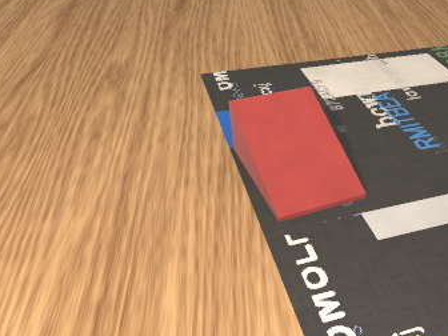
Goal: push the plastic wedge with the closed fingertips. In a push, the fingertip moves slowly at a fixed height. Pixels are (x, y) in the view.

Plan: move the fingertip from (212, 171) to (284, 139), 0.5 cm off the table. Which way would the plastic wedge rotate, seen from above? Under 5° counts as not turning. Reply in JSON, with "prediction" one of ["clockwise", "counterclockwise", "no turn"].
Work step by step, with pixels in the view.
In the view, it goes mostly right.
The center of mass is at (288, 146). Projected to the push's height, it's at (289, 156).
The push's line passes above the center of mass.
Pushing right, above the center of mass, turns it clockwise.
Answer: {"prediction": "clockwise"}
